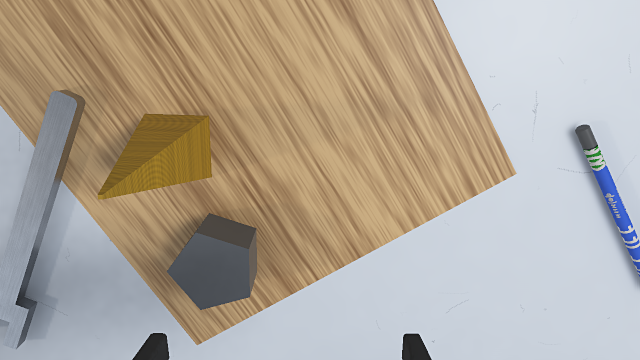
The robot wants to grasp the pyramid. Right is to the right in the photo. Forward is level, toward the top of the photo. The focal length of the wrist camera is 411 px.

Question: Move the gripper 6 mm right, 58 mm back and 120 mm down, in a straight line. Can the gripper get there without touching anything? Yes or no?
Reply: No

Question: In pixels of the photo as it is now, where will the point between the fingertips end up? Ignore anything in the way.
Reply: (311, 296)

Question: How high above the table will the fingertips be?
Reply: 16 mm
